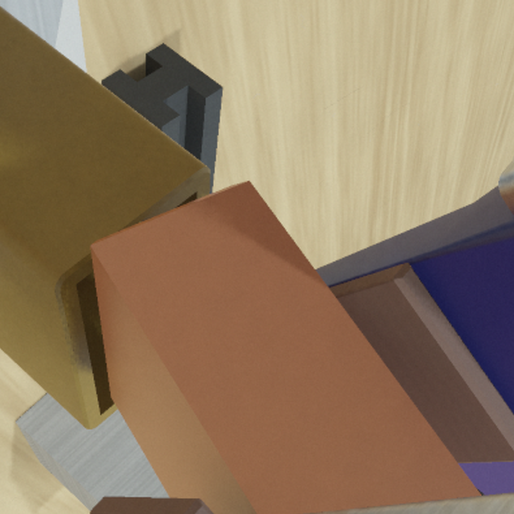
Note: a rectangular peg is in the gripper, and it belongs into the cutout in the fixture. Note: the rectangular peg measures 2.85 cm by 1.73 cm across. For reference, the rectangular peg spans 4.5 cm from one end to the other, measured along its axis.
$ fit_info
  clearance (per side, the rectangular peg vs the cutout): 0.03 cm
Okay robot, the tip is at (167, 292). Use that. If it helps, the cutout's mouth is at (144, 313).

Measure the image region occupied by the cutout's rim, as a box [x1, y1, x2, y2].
[76, 191, 197, 415]
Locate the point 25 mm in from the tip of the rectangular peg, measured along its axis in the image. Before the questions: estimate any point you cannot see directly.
(284, 472)
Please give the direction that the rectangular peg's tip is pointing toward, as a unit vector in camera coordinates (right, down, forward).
[-0.49, -0.80, 0.35]
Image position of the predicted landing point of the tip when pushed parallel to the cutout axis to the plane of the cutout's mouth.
(137, 267)
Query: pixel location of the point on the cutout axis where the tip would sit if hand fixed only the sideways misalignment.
(171, 337)
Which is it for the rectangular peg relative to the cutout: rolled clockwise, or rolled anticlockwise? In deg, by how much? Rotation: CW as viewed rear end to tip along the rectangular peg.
clockwise, 1 deg
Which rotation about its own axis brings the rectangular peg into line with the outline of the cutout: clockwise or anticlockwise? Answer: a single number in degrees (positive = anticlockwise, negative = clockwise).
1
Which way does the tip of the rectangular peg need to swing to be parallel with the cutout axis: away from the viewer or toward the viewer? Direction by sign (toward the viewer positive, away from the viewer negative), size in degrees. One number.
7
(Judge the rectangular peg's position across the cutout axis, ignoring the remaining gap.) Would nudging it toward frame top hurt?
Yes
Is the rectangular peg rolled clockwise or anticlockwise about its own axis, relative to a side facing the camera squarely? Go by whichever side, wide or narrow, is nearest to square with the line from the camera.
clockwise
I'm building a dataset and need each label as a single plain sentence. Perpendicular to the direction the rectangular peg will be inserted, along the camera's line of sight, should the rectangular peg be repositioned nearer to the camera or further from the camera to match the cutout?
It should be repositioned further from the camera.
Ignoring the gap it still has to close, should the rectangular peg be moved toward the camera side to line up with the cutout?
No
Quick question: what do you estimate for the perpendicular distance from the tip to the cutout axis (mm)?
9.6 mm
